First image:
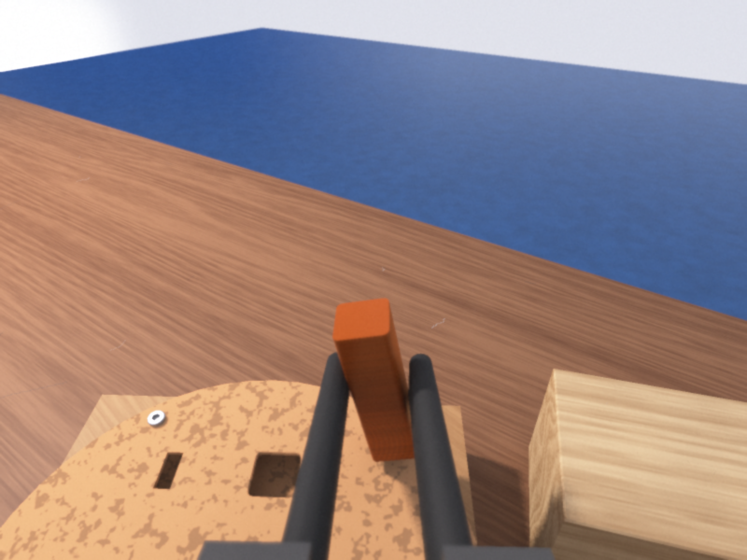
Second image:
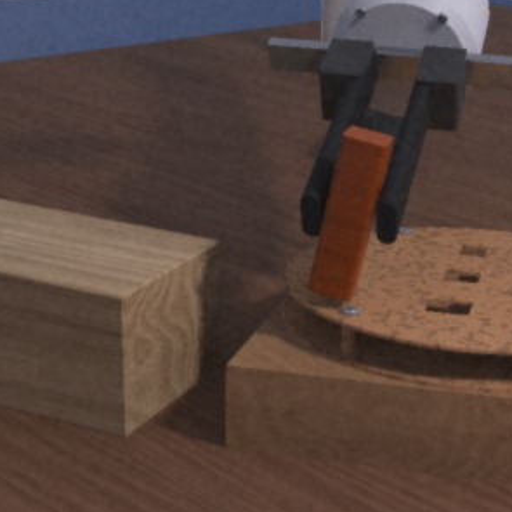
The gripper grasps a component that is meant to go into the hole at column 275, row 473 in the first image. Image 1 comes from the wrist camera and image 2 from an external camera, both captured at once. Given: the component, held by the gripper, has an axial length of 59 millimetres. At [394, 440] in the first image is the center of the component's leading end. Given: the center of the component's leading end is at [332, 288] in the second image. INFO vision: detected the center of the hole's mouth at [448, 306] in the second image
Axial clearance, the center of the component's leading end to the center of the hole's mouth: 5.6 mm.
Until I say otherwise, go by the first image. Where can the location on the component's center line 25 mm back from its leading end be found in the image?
[382, 394]

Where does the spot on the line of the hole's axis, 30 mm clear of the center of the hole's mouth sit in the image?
[263, 423]

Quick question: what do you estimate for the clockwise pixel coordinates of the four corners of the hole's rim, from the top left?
[257, 451], [302, 453], [294, 497], [246, 495]

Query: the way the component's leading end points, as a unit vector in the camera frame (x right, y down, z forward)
[0.19, 0.79, 0.58]

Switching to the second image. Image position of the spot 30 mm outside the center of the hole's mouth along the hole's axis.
[454, 227]

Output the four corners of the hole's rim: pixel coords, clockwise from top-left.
[430, 296], [473, 301], [467, 315], [423, 310]

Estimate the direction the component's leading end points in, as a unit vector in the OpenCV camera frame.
[-0.24, 0.92, 0.30]

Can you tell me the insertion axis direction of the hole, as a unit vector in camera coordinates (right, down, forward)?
[-0.06, 0.97, 0.24]

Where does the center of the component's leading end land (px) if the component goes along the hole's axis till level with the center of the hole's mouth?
[331, 303]

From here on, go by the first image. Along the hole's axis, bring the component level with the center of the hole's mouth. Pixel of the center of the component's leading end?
[394, 448]

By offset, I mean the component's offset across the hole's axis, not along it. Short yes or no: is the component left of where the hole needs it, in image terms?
No

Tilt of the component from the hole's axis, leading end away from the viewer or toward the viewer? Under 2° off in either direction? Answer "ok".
toward

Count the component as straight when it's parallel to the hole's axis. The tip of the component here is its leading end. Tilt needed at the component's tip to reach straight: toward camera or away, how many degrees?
Away, 4.4°

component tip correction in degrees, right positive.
-10.4

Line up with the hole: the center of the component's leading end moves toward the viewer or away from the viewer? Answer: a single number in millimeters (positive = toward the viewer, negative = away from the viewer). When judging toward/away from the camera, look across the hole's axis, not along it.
3.8

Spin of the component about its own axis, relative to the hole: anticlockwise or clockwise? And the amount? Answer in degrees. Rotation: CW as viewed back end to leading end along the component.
0.9° anticlockwise

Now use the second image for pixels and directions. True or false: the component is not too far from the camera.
True

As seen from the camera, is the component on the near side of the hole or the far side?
near
